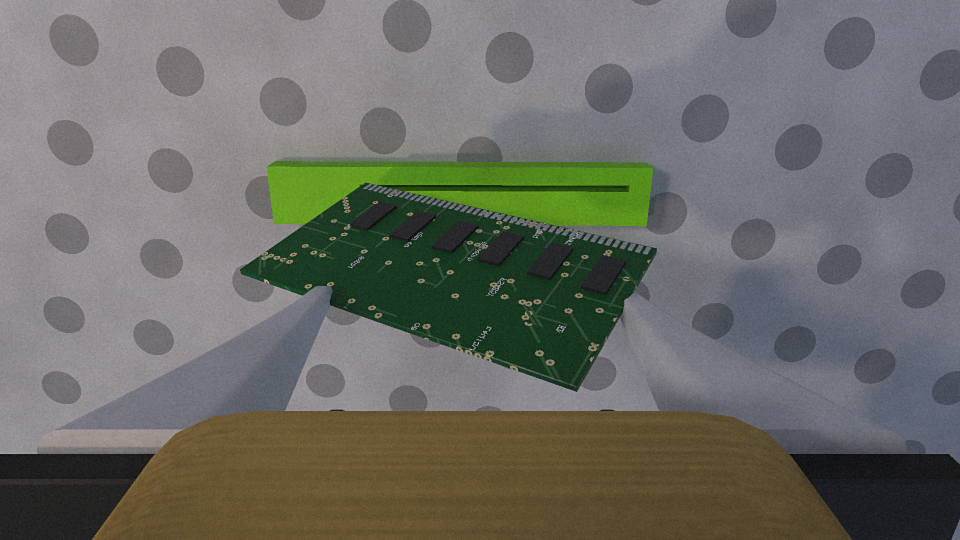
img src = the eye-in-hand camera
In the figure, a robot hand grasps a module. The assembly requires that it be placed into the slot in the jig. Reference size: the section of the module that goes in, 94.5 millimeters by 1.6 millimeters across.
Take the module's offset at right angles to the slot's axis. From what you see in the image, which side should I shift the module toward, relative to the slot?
The right

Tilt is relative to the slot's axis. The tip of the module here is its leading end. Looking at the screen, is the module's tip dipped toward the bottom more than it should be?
No

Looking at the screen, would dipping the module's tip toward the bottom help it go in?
Yes

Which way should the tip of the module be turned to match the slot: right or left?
Left

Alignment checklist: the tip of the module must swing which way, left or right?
left

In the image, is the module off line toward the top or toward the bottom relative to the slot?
Toward the top

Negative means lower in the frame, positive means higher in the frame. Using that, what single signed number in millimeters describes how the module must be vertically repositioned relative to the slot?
-2.4 mm

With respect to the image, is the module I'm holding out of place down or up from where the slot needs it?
up
